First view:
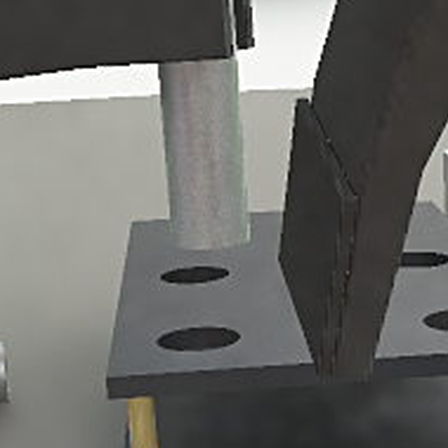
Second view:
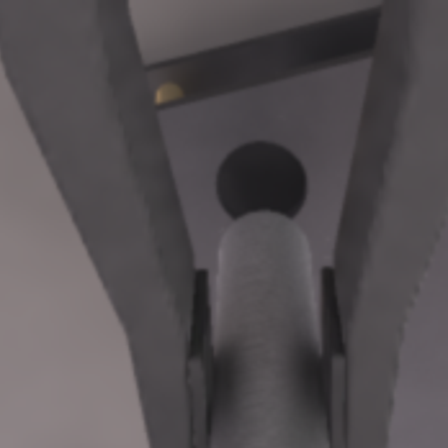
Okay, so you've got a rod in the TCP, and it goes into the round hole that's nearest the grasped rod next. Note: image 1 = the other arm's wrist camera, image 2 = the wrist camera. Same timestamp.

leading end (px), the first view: (211, 240)
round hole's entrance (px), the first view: (198, 338)
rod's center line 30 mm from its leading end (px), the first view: (199, 82)
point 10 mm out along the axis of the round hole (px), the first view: (194, 288)
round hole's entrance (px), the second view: (261, 186)
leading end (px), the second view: (264, 253)
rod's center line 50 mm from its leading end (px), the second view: (269, 421)
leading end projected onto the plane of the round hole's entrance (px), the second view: (263, 207)
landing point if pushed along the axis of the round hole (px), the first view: (218, 338)
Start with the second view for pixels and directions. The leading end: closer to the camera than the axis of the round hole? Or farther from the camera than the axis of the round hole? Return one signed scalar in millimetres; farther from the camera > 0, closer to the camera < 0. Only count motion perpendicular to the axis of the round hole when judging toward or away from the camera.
3.9
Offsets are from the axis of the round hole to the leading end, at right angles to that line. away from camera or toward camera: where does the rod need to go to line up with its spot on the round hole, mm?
toward camera, 3.9 mm
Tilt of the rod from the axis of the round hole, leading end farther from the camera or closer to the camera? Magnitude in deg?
0°
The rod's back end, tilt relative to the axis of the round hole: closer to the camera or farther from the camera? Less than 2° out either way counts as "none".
none
